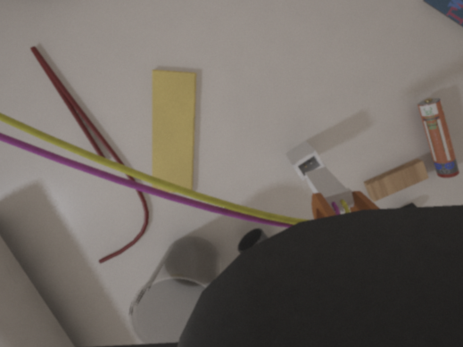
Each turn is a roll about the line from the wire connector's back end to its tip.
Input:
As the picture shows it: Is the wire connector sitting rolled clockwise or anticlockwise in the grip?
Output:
anticlockwise
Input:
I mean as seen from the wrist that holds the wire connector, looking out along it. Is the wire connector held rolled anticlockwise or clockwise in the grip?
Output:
anticlockwise
